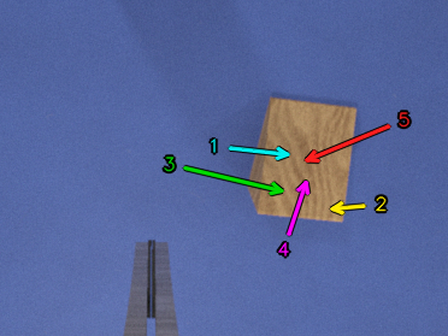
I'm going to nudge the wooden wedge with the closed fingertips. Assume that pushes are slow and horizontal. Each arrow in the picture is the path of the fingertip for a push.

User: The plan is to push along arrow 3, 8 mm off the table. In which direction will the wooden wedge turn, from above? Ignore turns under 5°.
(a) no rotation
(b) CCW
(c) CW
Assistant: b
